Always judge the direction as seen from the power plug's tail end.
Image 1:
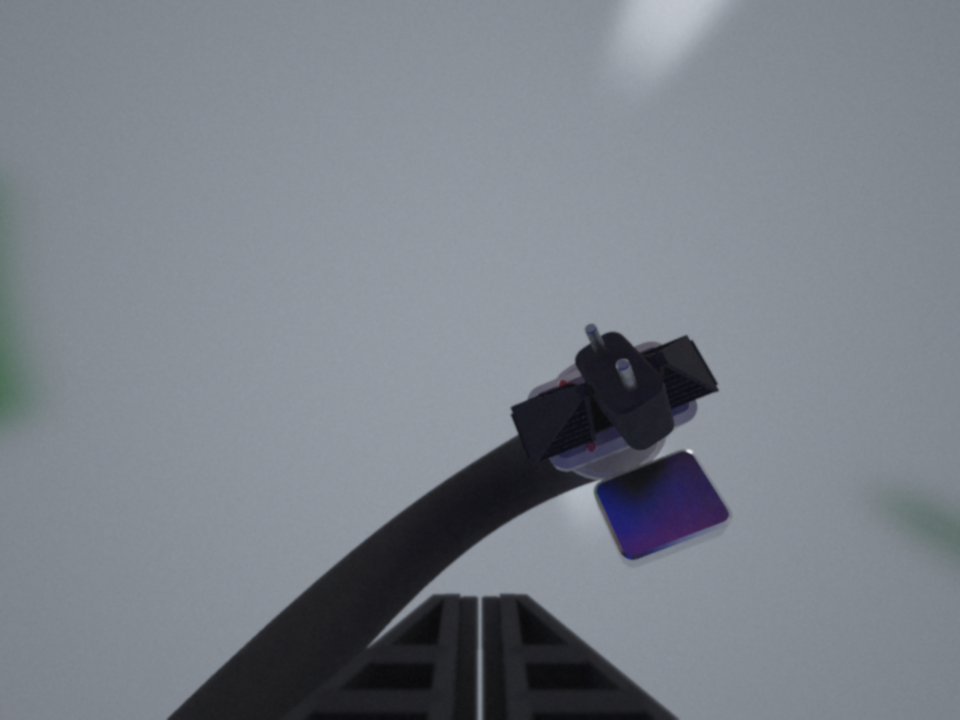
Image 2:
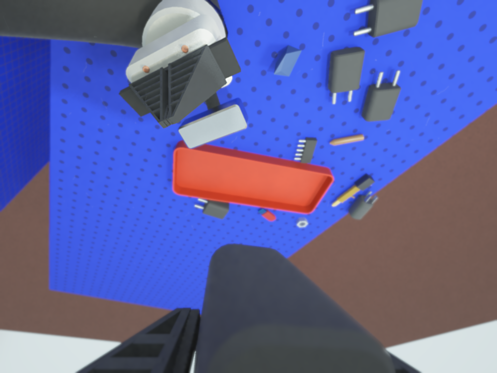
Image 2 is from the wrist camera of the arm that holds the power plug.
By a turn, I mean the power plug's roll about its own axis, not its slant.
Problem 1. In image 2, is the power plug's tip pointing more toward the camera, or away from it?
away

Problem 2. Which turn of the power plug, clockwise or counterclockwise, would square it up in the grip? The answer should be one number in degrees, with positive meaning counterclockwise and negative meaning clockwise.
9
